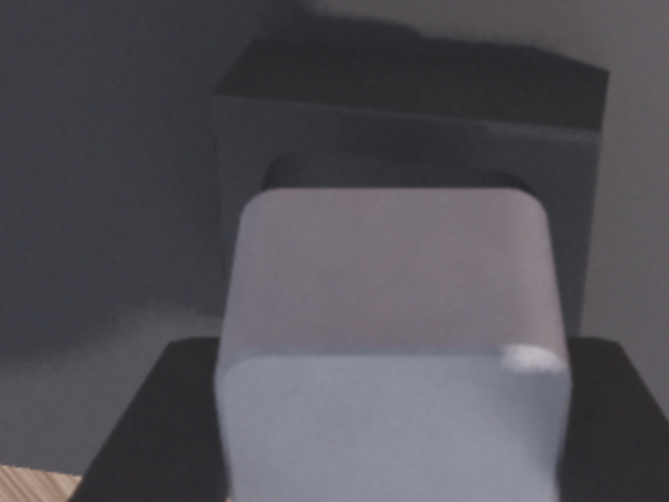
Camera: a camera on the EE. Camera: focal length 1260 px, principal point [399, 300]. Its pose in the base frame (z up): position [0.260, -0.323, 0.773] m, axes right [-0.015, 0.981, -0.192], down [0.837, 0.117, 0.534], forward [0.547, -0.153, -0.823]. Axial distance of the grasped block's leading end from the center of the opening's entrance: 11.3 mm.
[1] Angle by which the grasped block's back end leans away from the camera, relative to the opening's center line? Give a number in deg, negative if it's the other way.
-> 4

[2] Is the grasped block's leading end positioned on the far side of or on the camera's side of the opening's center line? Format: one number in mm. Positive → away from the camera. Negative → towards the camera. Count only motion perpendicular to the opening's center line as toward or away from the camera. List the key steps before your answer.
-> Leading end at [394, 304], opening at [397, 282]
Gap along the axis ≈ 11.3 mm
Pushed straight in, it lands at [416, 241]
Its miss has a component of 45.0 px towards the camera
Scale that way ≈ 8.5 px/mm
Offset = 45.0 / 8.5 = 5.3 mm
So: -5.3

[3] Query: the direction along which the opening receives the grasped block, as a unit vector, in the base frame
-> [0.00, 0.00, -1.00]

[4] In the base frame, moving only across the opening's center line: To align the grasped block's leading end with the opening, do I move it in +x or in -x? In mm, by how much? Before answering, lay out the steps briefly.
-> Move right ≈ -0.4 mm, along [0.28, 0.96, 0.00]
Move away from the camera ≈ 5.3 mm, along [0.96, -0.28, 0.00]
x: -0.4 × 0.28 + 5.3 × 0.96 = 5.0 mm
So: +x, 5.0 mm

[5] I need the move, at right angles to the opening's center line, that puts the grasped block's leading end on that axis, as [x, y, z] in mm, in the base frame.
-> [5.0, -1.9, 0.0]

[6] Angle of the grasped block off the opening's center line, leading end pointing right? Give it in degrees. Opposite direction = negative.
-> -13

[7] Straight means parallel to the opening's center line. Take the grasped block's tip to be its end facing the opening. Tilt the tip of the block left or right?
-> Right

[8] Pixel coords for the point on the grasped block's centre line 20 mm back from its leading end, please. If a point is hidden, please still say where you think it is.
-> [393, 469]

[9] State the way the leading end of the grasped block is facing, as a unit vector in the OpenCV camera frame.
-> [0.00, -0.64, 0.77]

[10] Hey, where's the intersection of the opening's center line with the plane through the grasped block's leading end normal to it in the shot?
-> [373, 346]
